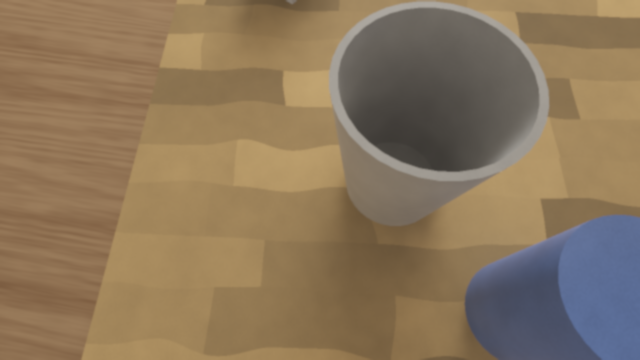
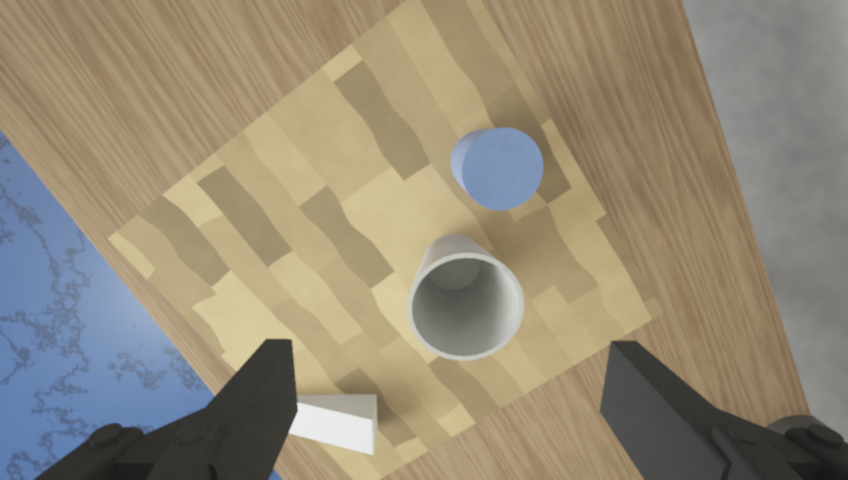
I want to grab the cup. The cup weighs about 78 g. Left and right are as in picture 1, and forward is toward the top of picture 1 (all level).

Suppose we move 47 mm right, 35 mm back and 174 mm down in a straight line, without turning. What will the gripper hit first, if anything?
The plastic cylinder
